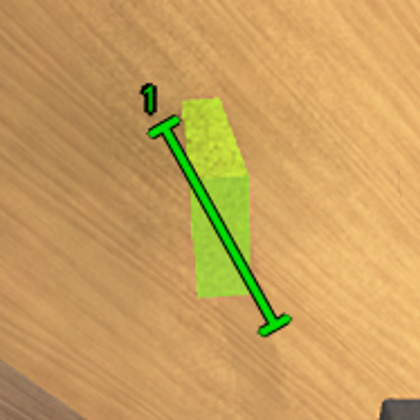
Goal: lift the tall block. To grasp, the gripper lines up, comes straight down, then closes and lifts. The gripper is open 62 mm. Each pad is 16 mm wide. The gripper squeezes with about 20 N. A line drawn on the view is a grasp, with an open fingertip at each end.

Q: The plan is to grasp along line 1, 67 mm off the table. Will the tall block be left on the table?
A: No
